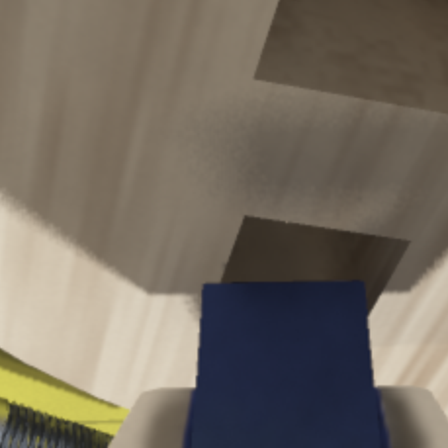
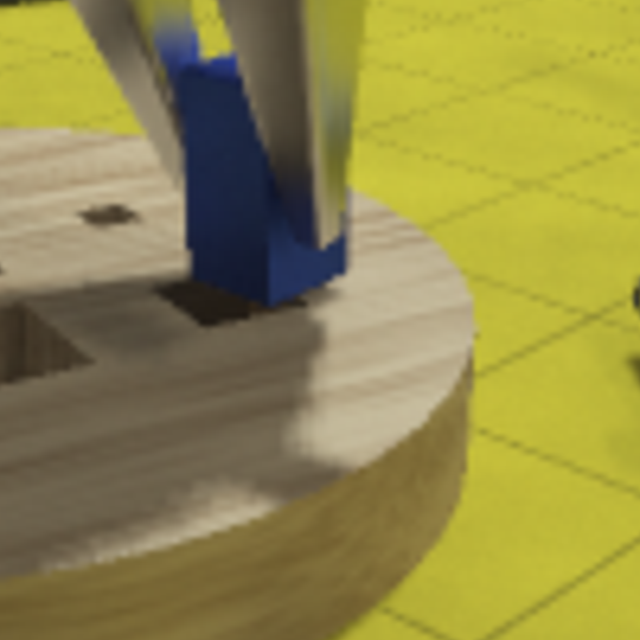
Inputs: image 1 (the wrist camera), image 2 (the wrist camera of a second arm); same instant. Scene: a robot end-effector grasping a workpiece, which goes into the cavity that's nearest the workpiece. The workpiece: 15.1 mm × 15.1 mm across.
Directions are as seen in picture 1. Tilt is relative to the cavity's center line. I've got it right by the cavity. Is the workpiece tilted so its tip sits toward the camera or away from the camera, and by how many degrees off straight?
Tip away from the camera, 1.9°
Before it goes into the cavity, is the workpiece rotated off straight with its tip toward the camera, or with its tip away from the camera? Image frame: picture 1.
It's rotated with its tip away from the camera.
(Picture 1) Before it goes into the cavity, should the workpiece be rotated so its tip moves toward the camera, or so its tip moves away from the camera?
It should be rotated so its tip moves toward the camera.
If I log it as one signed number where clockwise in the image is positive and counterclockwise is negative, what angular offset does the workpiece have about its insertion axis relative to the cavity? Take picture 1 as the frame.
-14.6°
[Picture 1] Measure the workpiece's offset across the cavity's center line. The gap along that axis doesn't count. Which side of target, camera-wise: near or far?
Far.
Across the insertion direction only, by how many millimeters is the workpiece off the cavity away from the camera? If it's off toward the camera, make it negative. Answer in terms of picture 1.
+5.3 mm
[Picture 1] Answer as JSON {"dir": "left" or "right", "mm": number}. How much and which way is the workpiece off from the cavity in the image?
{"dir": "left", "mm": 2.3}
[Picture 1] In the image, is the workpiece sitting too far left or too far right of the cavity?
Left
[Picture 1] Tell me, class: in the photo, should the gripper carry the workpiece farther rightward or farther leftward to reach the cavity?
It should carry it farther rightward.
